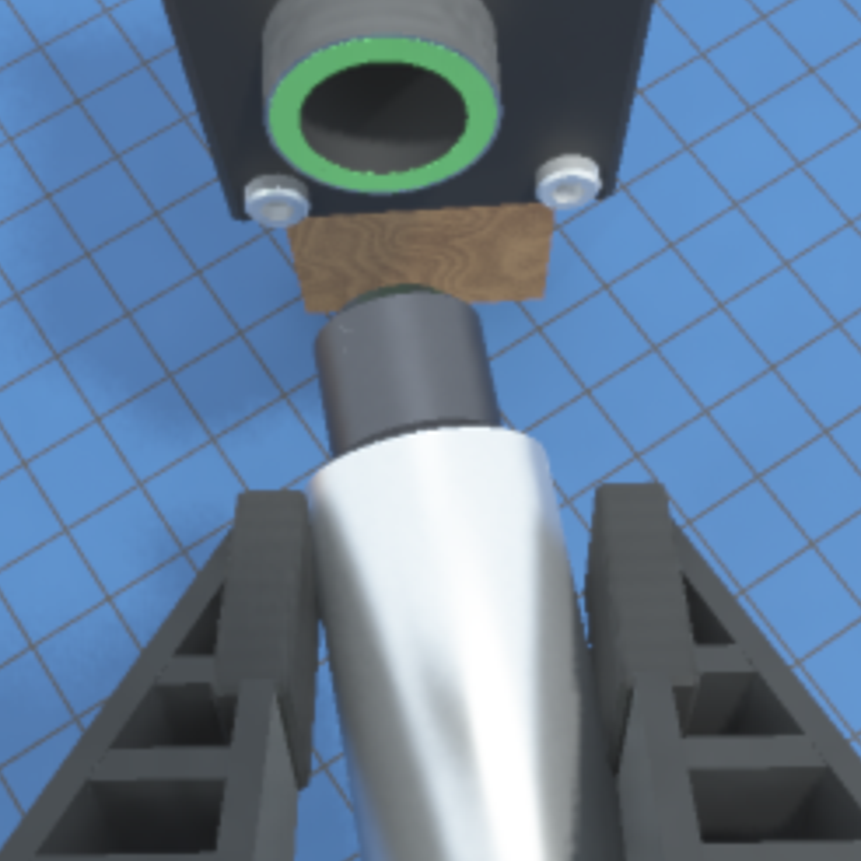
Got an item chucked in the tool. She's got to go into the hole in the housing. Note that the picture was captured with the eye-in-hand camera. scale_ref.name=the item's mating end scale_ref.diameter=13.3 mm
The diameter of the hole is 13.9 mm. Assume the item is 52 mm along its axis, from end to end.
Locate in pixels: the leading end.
(393, 316)
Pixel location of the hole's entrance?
(383, 121)
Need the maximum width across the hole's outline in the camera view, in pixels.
169
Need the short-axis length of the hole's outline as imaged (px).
113
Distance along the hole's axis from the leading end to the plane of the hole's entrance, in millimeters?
17.8 mm
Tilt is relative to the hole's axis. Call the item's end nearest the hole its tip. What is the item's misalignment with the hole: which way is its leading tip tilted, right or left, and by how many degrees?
Left, 7 degrees
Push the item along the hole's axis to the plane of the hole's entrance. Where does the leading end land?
(382, 121)
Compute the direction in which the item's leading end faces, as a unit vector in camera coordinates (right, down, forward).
[-0.18, -0.95, 0.24]
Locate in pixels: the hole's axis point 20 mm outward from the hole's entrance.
(396, 341)
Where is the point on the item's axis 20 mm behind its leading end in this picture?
(439, 556)
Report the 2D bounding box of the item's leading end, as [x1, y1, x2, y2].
[334, 283, 450, 345]
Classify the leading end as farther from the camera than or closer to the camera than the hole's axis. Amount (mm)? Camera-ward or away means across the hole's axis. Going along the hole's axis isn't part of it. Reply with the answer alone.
0.0 mm
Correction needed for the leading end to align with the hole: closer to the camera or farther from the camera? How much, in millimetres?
0.0 mm
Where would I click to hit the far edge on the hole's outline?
(386, 174)
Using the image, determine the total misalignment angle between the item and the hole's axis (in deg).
7
